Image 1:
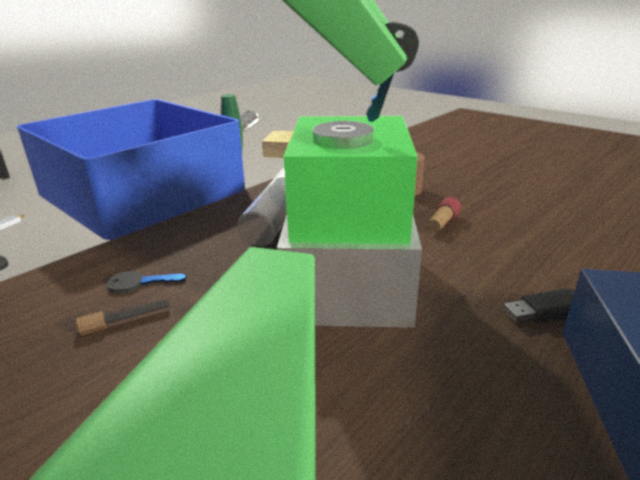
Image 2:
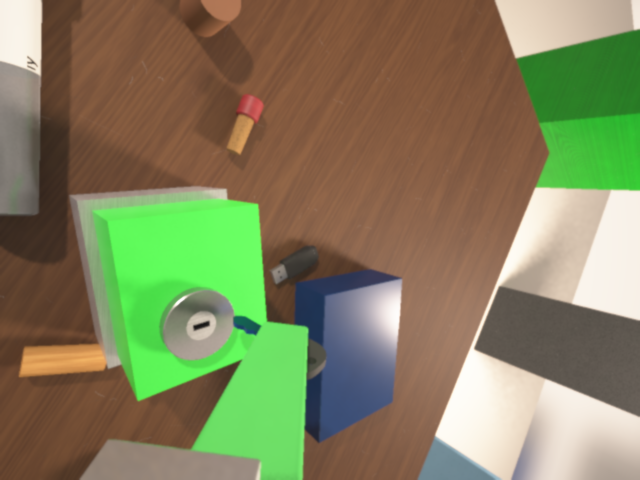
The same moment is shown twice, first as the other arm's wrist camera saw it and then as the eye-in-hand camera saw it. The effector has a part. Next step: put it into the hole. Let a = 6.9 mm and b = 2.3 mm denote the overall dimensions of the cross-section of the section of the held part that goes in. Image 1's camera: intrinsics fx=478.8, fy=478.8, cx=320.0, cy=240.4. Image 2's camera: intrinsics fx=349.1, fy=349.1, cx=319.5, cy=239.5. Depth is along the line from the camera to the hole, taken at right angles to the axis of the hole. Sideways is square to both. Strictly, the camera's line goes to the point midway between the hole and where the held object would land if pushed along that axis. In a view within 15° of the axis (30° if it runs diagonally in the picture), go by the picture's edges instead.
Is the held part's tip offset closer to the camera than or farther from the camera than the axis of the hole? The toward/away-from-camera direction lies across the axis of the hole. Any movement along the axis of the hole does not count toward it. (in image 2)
Farther

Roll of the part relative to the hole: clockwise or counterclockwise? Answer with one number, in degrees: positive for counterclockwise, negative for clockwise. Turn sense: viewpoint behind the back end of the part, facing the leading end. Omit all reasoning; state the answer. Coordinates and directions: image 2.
+1

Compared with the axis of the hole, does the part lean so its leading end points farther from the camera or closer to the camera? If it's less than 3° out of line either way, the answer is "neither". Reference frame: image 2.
Closer

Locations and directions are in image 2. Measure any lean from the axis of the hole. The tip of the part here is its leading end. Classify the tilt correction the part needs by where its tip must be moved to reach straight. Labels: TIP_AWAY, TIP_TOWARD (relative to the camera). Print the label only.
TIP_AWAY
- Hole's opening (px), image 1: (343, 128)
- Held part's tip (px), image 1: (370, 120)
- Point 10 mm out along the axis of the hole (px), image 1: (343, 108)
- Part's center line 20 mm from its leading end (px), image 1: (382, 83)
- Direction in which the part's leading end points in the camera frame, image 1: [-0.23, 0.74, 0.64]
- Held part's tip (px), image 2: (234, 318)
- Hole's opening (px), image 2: (201, 325)
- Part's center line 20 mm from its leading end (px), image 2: (266, 337)
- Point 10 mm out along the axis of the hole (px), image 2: (210, 333)
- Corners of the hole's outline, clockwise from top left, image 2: (192, 325), (209, 320), (210, 325), (193, 331)
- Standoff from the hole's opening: 3.7 mm
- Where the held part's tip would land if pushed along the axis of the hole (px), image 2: (231, 315)
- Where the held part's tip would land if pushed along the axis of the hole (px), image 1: (370, 128)
